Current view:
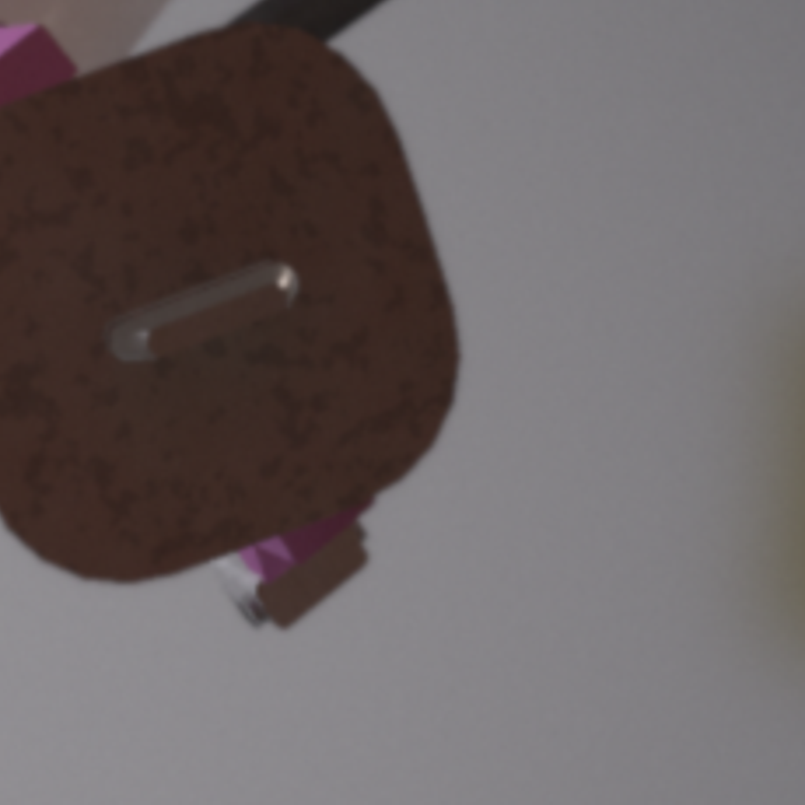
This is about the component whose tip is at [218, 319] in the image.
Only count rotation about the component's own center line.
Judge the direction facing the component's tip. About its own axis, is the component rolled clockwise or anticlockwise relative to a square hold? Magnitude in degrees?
clockwise, 16°
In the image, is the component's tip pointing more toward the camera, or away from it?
toward
